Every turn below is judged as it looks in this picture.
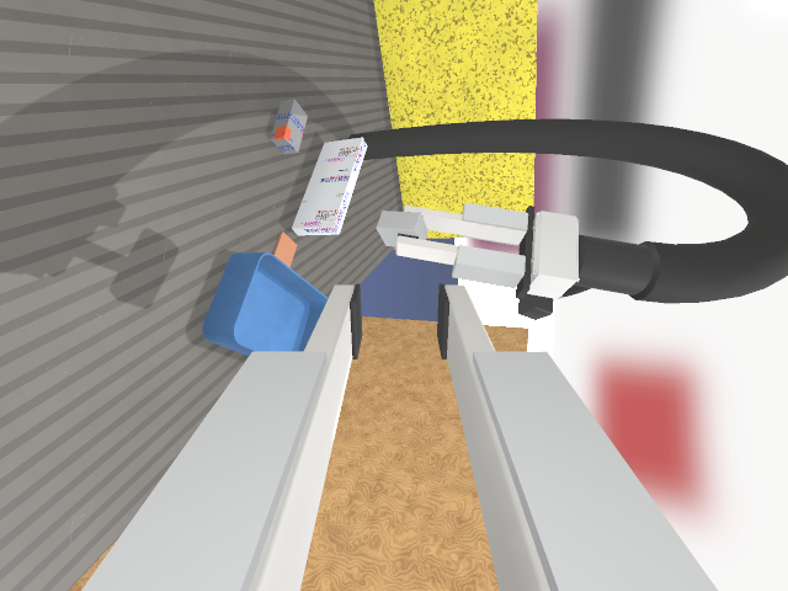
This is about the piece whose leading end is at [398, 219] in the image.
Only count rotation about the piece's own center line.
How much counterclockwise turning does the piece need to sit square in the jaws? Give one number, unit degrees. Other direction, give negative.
5
